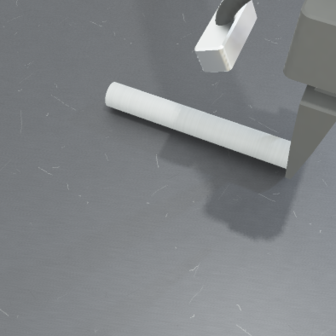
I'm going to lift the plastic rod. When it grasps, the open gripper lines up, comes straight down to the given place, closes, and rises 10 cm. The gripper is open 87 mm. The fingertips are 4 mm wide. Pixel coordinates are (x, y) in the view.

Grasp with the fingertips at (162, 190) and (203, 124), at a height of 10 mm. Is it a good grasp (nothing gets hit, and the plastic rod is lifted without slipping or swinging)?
No.
